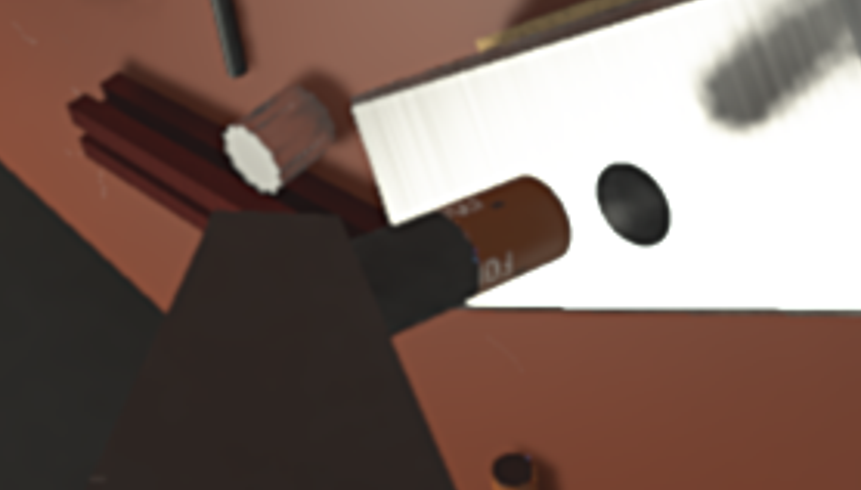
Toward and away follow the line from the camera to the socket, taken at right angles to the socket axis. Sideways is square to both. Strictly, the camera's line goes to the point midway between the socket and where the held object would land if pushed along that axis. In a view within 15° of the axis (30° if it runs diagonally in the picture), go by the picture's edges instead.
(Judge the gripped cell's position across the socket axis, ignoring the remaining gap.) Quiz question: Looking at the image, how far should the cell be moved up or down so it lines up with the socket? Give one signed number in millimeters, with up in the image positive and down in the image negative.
-3.1 mm
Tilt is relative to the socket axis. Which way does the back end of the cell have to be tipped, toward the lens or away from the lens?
Toward the lens
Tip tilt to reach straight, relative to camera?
2.8° away from the camera.
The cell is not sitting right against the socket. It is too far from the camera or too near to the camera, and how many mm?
Too near to the camera, by 4.2 mm.
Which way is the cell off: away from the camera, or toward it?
toward
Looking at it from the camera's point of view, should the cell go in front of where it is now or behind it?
behind
